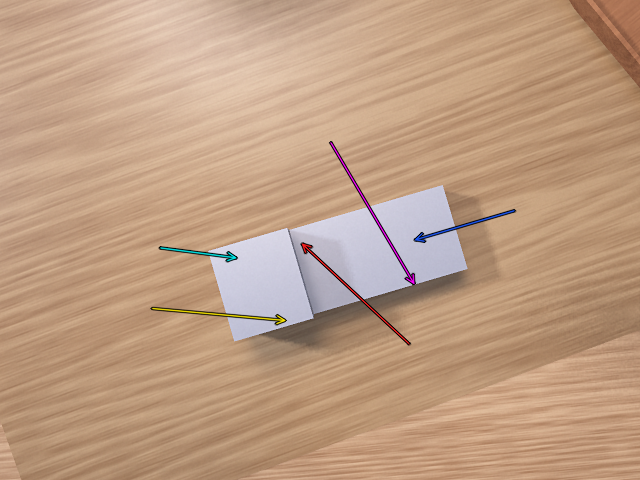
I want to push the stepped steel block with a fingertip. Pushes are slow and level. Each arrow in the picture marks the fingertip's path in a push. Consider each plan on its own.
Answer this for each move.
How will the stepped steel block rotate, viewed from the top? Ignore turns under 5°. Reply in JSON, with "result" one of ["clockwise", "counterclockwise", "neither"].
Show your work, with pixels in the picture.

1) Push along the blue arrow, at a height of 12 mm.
Center of mass: (320, 266)
Path: (514, 210) to (415, 239)
Looking along the push, its line passes 1 mm left of the center of mass.
That leaves almost no lever to turn it.
Answer: {"result": "neither"}

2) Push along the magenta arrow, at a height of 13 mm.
Center of mass: (320, 266)
Path: (330, 142) to (413, 283)
Looking along the push, its line passes 31 mm left of the center of mass.
Pushing on the left turns it clockwise.
Answer: {"result": "clockwise"}
